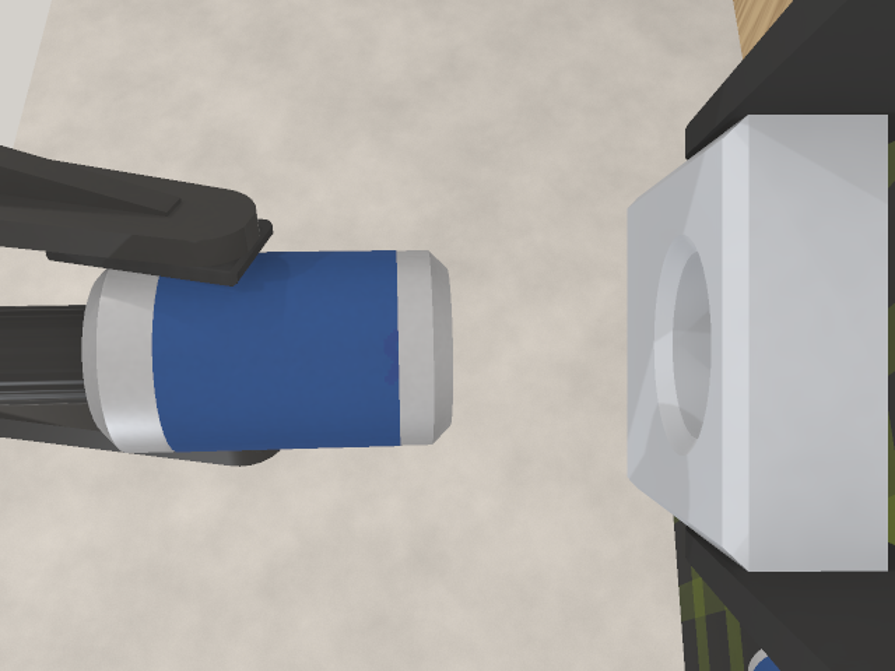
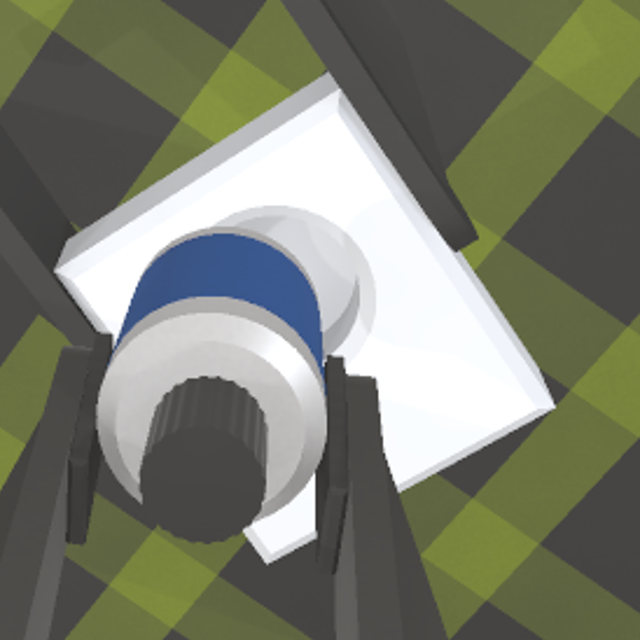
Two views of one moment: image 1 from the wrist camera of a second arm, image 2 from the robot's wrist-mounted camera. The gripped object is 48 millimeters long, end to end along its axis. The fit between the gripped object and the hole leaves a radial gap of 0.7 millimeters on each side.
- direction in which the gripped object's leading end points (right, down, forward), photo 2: [0.15, -0.24, 0.96]
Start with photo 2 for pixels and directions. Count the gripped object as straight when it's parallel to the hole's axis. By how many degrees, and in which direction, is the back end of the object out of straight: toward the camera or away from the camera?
3°, toward the camera
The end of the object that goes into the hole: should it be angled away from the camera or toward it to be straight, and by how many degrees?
Toward the camera, 3°
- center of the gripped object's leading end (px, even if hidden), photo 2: (225, 311)
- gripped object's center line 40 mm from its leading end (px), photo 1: (70, 354)
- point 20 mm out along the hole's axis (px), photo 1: (513, 345)
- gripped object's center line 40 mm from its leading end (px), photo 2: (206, 448)
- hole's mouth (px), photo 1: (679, 345)
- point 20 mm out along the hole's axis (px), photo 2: (274, 358)
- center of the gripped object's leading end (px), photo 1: (448, 347)
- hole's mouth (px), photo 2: (274, 301)
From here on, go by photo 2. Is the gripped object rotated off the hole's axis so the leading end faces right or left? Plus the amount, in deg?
right, 1°
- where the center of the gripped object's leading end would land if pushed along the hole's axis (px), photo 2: (232, 237)
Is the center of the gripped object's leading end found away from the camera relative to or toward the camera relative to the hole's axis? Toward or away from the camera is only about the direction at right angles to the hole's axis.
toward
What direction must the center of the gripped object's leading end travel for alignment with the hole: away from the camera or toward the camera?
away
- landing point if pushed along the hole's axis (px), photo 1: (703, 347)
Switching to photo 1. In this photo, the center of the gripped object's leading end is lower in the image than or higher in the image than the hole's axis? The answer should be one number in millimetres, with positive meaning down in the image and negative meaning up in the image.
0.2
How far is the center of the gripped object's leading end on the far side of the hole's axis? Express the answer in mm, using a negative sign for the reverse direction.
-10.4
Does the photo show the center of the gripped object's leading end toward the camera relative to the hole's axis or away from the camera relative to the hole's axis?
toward
